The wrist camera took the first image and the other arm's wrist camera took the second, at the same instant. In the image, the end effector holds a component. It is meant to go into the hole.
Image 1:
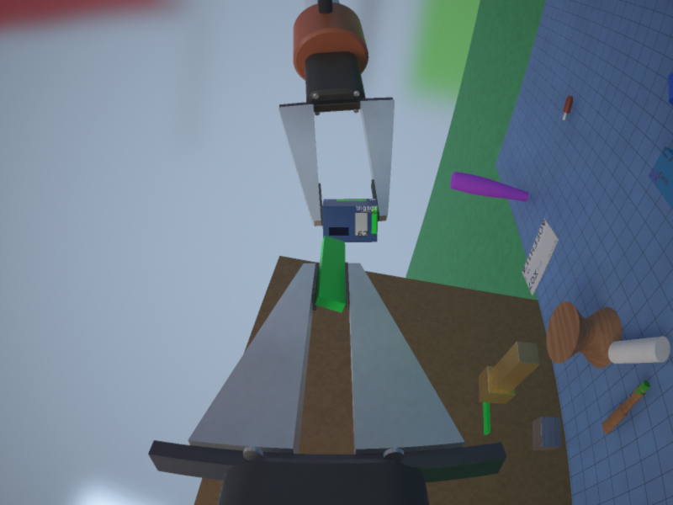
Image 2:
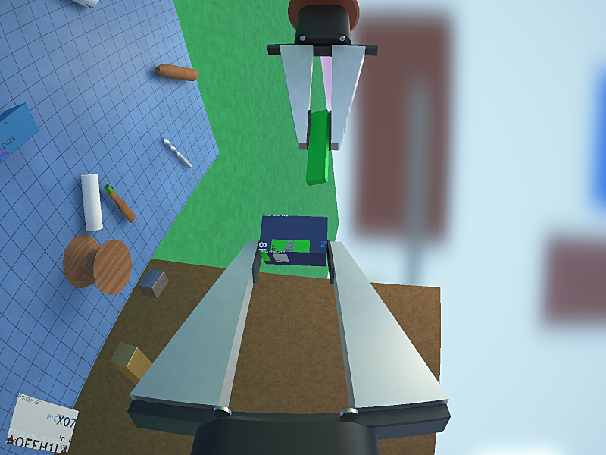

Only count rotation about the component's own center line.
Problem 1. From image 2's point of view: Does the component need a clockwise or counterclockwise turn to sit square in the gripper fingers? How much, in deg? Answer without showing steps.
Clockwise, 20 deg
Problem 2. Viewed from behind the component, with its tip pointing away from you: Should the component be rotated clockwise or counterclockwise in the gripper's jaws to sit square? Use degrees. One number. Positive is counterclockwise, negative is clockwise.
+20
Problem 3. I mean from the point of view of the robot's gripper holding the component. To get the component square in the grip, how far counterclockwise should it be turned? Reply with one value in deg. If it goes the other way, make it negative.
+20
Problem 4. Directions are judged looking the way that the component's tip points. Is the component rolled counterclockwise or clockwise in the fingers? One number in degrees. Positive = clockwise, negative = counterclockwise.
+20
